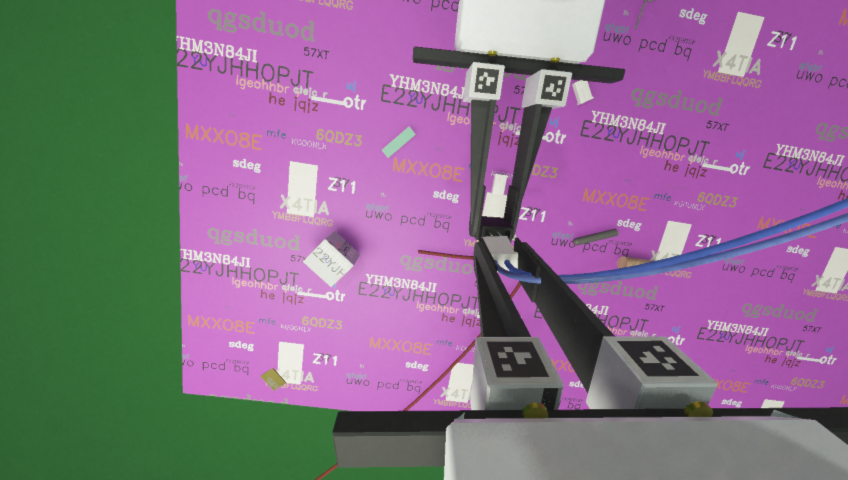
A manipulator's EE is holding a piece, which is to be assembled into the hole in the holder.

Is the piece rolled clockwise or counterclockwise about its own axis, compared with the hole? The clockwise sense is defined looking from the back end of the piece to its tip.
Counterclockwise

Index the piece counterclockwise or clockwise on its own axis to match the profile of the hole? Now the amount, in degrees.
Clockwise, 8.5°

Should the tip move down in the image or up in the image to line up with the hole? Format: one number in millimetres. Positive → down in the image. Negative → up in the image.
-0.5

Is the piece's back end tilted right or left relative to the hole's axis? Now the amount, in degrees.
Left, 5.6°

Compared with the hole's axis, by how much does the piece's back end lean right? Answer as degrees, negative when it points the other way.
-5.6

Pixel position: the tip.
(494, 243)

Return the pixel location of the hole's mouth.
(497, 236)

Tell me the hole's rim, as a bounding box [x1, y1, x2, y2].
[483, 228, 511, 244]

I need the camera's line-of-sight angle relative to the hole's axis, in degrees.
23.9°

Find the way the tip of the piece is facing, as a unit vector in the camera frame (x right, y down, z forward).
[0.08, -0.36, 0.93]

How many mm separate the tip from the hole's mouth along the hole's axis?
9.4 mm

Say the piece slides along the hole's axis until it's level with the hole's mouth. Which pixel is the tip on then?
(490, 237)
